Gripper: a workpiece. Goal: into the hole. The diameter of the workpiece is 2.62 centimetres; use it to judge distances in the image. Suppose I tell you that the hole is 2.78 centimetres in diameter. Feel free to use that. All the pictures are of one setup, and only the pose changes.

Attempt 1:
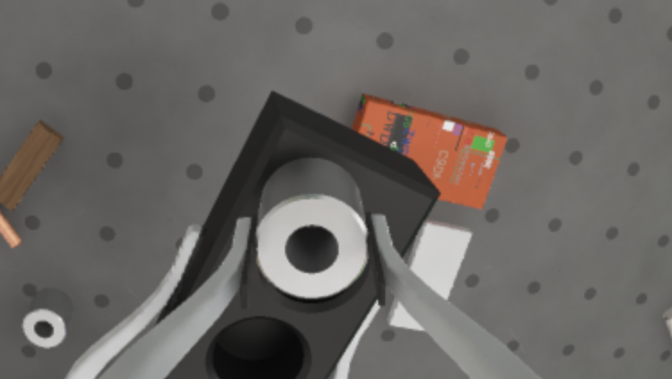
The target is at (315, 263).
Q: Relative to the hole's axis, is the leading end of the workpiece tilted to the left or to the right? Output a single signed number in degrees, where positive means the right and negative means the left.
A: 6
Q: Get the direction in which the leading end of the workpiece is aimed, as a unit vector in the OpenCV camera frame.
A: [0.01, -0.36, 0.93]

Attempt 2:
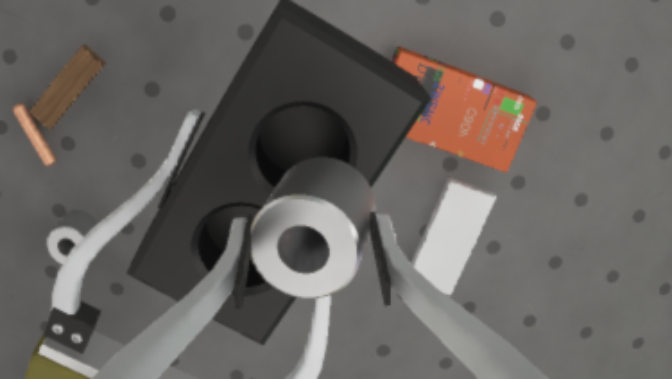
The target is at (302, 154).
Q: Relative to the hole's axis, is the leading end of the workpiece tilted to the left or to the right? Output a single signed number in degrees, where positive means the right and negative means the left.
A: 12
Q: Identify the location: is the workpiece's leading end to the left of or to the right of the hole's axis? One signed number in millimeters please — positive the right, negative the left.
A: 5.6
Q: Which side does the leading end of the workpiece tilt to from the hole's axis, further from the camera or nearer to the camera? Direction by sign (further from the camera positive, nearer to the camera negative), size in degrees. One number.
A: -1
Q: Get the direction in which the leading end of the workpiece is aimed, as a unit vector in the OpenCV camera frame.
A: [0.22, -0.37, 0.90]

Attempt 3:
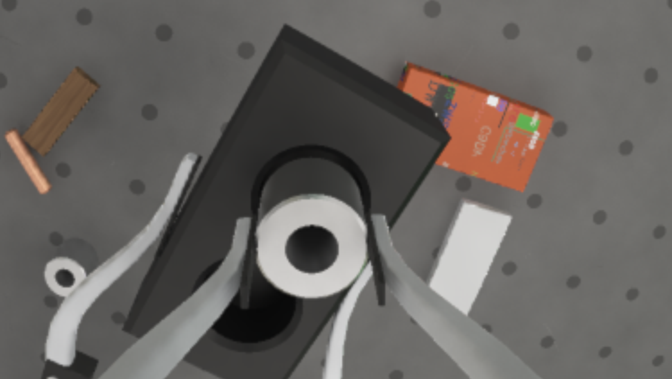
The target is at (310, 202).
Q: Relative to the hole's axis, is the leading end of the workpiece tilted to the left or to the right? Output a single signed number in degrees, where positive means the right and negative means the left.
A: 0
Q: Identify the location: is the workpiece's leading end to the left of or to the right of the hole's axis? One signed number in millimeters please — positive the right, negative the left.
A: 0.0
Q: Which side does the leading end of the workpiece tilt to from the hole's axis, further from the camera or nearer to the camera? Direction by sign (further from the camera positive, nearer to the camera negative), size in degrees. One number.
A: 0
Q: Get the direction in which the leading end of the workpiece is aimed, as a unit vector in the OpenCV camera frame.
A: [0.01, -0.36, 0.93]

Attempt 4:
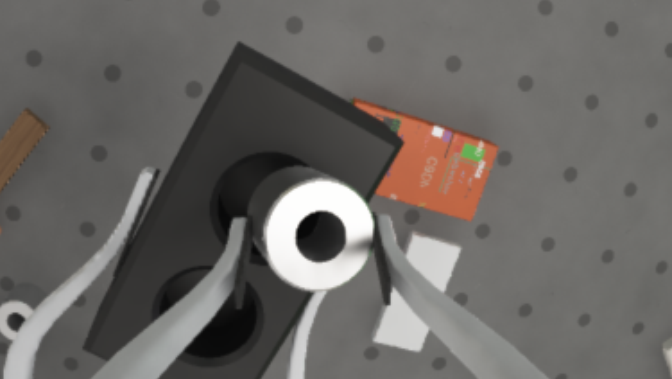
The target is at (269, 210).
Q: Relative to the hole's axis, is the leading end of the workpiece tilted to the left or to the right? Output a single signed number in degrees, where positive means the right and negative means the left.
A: -9
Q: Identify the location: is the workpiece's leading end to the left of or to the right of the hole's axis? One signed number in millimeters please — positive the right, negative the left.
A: 6.8
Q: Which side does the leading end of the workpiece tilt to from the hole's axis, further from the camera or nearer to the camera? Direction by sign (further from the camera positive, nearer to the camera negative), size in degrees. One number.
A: 6
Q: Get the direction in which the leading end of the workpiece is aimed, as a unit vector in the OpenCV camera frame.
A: [-0.21, -0.14, 0.97]

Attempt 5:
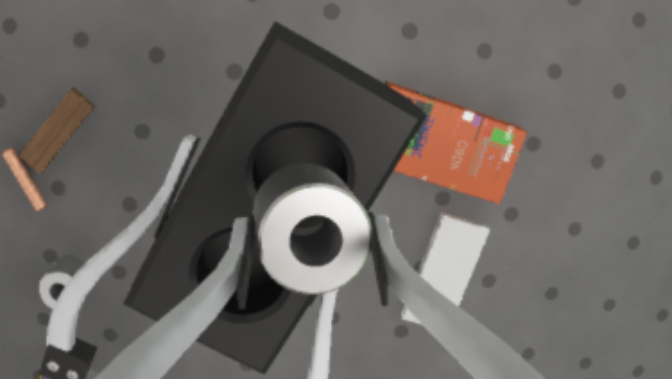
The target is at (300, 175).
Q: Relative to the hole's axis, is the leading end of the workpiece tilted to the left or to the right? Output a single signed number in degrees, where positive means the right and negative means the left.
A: -5
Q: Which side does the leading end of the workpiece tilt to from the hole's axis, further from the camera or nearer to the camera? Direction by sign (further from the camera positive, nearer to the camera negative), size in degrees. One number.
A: 4
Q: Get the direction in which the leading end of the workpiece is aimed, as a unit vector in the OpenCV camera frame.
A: [-0.11, -0.22, 0.97]

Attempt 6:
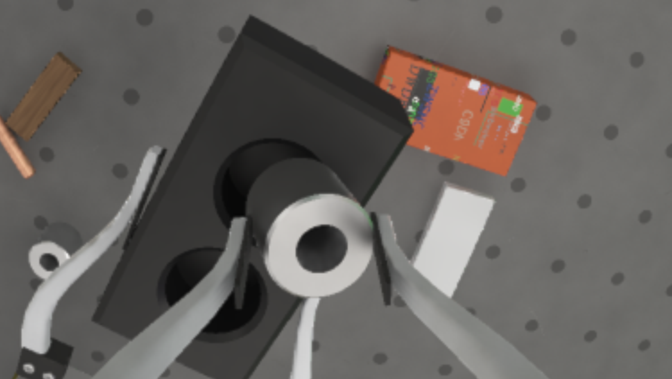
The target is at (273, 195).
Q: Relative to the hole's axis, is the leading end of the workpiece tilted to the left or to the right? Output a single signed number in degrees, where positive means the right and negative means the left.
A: -13
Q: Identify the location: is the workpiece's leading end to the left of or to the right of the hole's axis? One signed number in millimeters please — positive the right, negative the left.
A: 6.1
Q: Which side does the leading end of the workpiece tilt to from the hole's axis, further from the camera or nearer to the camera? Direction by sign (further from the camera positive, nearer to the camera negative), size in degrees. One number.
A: 3
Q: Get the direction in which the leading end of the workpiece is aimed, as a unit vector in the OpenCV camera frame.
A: [-0.23, -0.36, 0.91]
